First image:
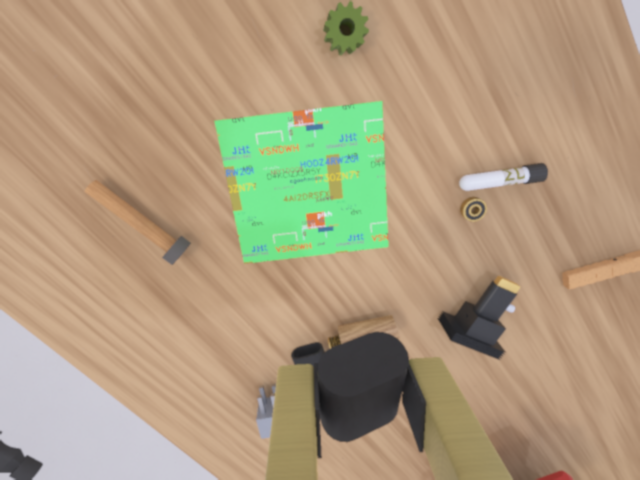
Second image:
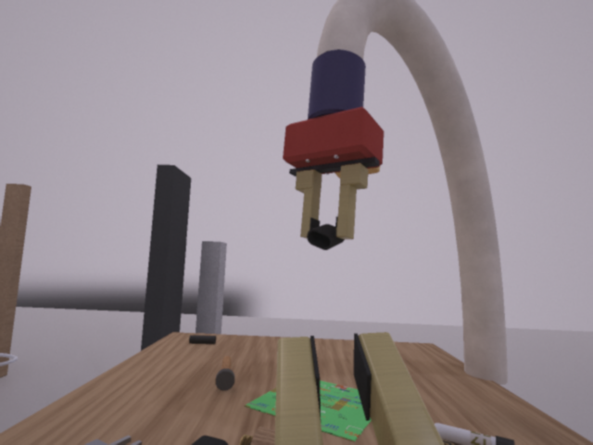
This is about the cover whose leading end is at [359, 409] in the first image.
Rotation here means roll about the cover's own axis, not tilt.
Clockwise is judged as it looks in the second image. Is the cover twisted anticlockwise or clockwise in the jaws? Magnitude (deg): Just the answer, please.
Clockwise, 21°
